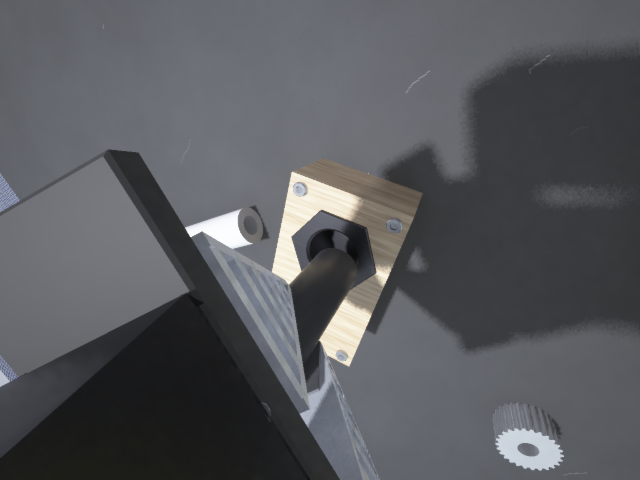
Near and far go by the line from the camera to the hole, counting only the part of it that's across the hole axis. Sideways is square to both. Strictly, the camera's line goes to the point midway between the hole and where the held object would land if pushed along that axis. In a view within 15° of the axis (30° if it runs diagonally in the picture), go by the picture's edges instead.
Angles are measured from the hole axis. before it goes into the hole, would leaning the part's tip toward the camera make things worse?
yes

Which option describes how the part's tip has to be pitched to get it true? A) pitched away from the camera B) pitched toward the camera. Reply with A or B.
A

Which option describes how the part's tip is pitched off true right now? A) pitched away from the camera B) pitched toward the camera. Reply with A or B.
B

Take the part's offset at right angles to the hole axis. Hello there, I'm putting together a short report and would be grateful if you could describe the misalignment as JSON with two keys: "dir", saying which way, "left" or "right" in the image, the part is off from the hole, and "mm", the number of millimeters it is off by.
{"dir": "right", "mm": 5}

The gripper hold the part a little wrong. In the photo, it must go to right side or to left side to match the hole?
Left side
